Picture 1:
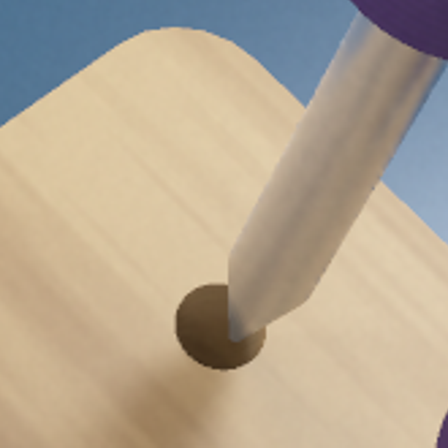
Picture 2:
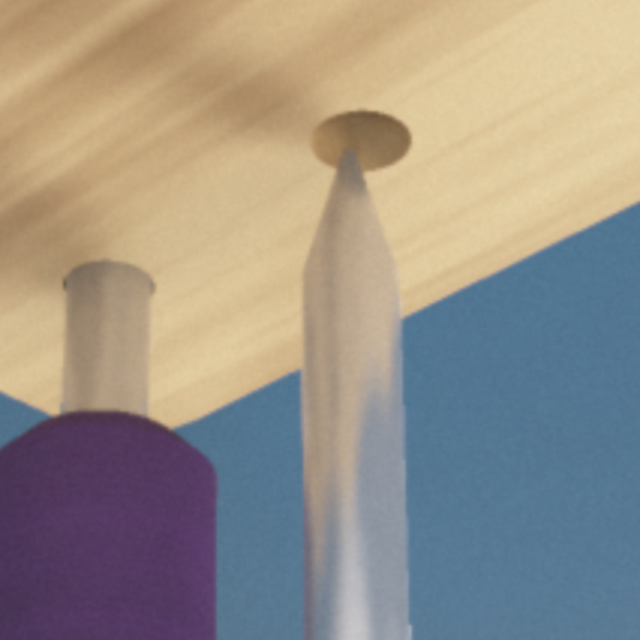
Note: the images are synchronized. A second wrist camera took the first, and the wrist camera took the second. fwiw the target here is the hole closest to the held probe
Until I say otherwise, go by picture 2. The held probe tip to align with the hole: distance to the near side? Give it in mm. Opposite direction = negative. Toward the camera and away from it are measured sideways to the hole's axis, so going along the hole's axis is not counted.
0.8
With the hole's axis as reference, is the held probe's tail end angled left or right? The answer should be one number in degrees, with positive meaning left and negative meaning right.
0
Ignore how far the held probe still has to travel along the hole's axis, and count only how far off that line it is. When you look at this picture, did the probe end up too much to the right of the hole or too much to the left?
left
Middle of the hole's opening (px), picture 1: (220,326)
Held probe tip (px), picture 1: (235,335)
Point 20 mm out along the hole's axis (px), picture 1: (316,151)
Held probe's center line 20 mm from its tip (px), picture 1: (333,162)
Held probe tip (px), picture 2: (348,153)
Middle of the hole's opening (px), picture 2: (360,142)
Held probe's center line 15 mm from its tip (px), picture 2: (352,386)
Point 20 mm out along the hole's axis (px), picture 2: (367,459)
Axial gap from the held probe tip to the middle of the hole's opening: 0.1 mm
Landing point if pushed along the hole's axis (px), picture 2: (348,151)
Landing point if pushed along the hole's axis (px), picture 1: (234,337)
